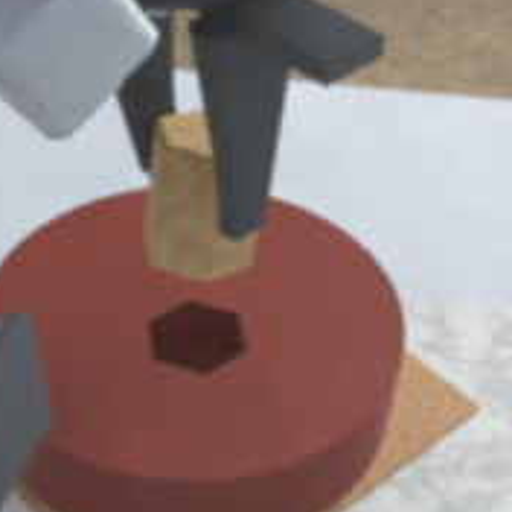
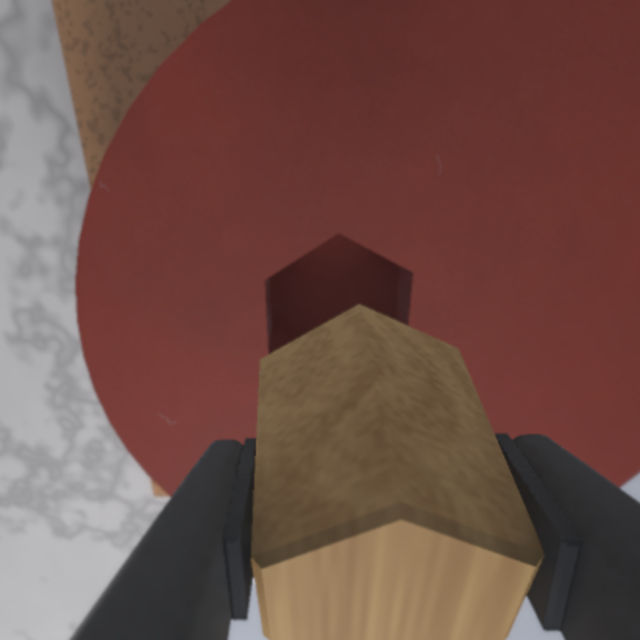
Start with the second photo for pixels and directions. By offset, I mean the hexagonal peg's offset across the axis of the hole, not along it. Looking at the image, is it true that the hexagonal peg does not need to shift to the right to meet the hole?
Yes

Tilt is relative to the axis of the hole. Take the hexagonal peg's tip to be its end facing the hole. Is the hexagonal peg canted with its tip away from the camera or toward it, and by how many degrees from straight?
Tip toward the camera, 9°

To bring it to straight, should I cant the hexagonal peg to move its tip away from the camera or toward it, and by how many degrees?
Tip away from the camera, 9°
